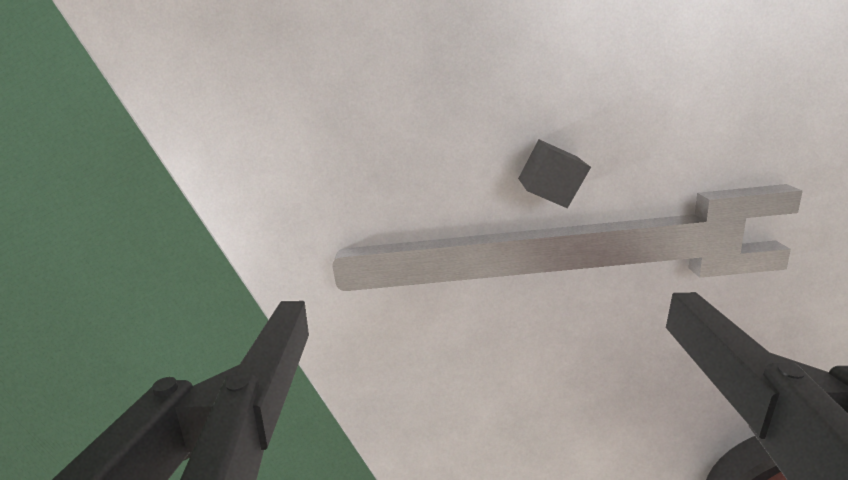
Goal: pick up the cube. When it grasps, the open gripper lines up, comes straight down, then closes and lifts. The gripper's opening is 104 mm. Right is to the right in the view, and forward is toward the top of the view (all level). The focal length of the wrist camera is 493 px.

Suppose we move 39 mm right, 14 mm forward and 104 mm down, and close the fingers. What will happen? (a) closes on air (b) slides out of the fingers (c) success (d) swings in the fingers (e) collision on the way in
c

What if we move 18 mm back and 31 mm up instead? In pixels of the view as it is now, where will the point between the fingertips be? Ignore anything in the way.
(501, 443)

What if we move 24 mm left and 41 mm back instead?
(405, 426)
